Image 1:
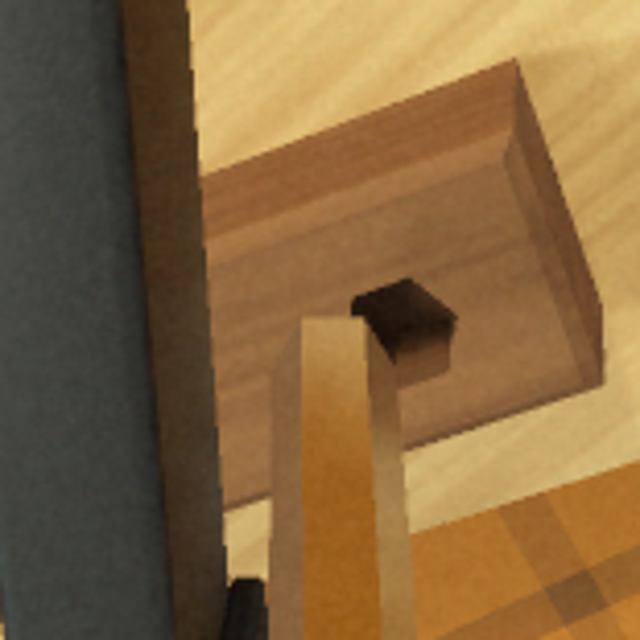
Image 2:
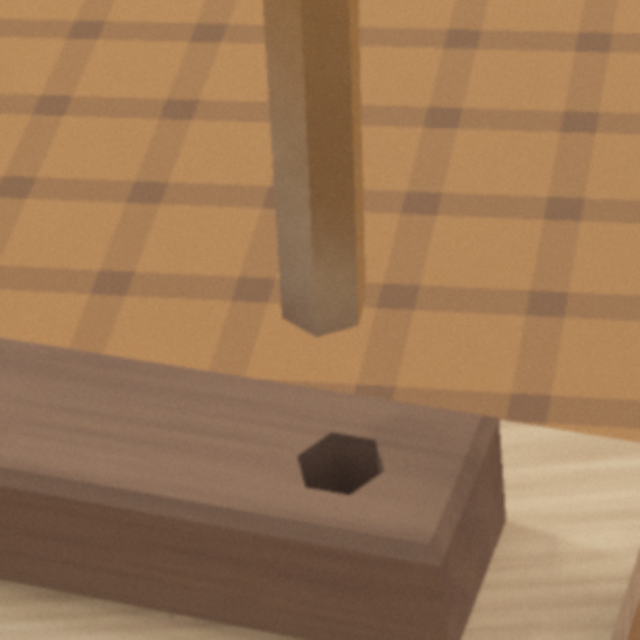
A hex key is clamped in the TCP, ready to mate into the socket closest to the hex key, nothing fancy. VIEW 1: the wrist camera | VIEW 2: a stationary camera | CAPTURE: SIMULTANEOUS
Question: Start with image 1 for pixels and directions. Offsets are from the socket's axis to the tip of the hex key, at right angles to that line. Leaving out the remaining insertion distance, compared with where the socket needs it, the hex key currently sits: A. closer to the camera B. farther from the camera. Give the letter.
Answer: A
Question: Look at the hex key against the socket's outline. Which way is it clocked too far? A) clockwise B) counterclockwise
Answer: A
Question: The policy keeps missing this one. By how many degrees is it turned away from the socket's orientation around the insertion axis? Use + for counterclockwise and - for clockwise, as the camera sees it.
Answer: -21°
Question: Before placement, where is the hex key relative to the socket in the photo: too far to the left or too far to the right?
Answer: It's too far to the left.
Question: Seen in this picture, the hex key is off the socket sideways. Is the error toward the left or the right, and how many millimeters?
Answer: Toward the left, 4.9 mm
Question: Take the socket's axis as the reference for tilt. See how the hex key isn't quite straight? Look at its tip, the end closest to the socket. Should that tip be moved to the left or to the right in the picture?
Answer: Right
